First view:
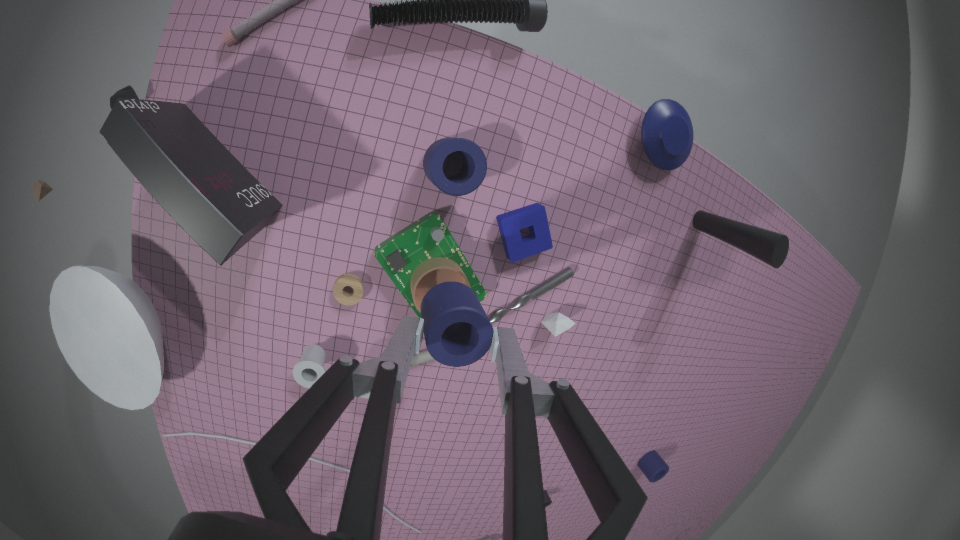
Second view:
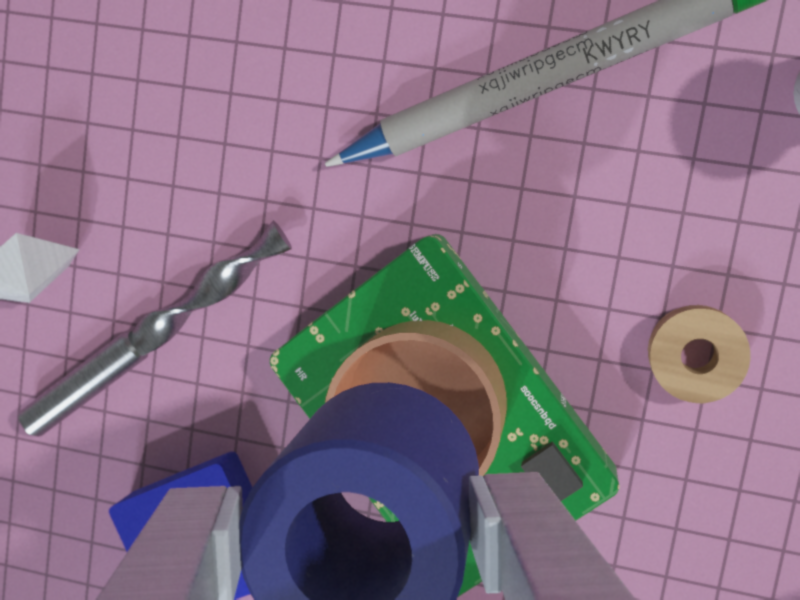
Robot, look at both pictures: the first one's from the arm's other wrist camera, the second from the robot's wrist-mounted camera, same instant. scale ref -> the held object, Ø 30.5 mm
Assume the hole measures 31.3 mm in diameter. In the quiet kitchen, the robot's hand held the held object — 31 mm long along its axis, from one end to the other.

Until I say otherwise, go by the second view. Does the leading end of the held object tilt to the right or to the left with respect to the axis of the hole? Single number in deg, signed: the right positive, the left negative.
-2

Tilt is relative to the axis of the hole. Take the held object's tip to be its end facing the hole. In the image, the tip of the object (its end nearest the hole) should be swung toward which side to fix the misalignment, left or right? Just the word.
right

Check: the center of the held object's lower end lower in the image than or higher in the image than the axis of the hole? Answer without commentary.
lower

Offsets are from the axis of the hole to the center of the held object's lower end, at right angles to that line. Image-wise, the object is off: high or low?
Low

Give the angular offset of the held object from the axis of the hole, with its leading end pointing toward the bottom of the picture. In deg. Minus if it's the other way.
-1
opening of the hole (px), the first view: (441, 294)
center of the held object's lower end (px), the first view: (449, 309)
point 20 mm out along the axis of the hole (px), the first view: (448, 309)
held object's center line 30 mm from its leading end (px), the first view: (459, 337)
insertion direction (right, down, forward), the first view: [-0.25, -0.35, 0.90]
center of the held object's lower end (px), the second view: (386, 472)
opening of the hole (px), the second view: (410, 421)
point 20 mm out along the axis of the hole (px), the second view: (390, 451)
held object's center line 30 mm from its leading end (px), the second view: (349, 550)
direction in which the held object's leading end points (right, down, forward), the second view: [0.14, -0.15, 0.98]
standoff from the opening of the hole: 0.0240 m
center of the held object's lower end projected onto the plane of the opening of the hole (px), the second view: (411, 433)
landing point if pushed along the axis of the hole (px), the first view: (442, 290)

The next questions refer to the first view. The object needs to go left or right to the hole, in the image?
Left

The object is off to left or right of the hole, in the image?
Right

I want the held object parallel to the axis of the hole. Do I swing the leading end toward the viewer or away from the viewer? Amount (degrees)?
toward, 2°

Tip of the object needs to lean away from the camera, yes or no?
No
